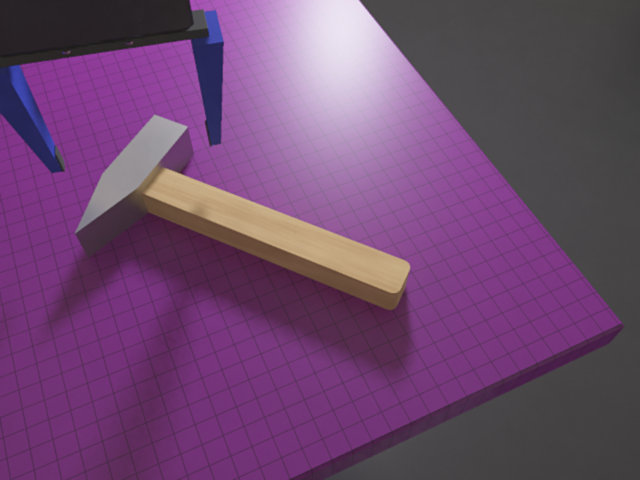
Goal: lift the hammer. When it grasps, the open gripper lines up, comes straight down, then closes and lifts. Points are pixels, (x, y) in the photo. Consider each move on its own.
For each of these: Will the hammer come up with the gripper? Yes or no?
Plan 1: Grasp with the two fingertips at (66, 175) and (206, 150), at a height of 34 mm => No
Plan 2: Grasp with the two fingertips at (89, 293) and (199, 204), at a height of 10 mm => No
